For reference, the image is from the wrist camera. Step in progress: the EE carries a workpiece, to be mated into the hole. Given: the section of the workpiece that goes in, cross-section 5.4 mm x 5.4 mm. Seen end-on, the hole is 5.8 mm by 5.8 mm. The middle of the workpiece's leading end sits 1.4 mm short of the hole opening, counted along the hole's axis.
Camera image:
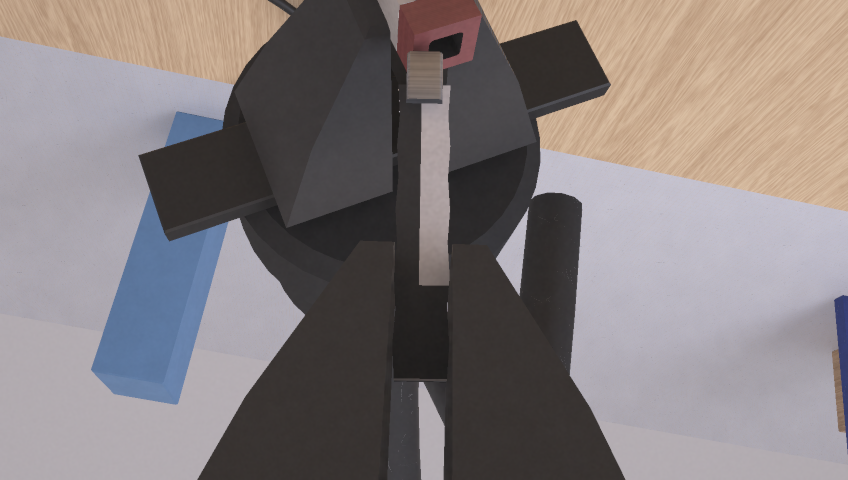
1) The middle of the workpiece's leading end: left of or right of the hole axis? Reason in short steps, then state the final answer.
Tip at (424, 59), hole at (445, 48)
Gap along the axis ≈ 1.4 mm
Pushed straight in, it lands at (421, 52)
Its miss has a component of 23.1 px left
Scale that way ≈ 6.46 px/mm
Offset = 23.1 / 6.46 = 3.6 mm
Answer: left

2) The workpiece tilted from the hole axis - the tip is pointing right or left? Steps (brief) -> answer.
Tip at (424, 59)
30 mm back along its center line: (422, 247)
If it were straight, that would be at (508, 223)
The difference has a component of 88.3 px left
At about 7.01 px/mm, that's 88.3 / 7.01 = 12.6 mm
Its back end leans asin(12.6 / 30) = 25° that way, so its tip points right
Answer: right

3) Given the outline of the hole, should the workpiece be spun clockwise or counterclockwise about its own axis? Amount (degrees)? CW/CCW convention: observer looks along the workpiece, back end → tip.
5 degrees clockwise

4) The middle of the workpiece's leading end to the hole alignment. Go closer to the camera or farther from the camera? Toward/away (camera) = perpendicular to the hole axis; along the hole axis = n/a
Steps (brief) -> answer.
Tip at (424, 59), hole at (445, 48)
Gap along the axis ≈ 1.4 mm
Pushed straight in, it lands at (421, 52)
Its miss has a component of 7.6 px closer to the camera
Scale that way ≈ 3.52 px/mm
Offset = 7.6 / 3.52 = 2.2 mm
Answer: farther

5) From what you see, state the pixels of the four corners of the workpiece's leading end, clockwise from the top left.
(407, 50), (443, 51), (441, 68), (407, 67)

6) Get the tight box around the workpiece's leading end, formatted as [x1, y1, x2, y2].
[407, 50, 443, 68]

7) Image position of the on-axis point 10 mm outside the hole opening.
(471, 98)

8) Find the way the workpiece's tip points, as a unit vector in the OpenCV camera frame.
[0.01, -0.97, 0.26]

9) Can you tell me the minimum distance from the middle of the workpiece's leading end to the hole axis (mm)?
4.2
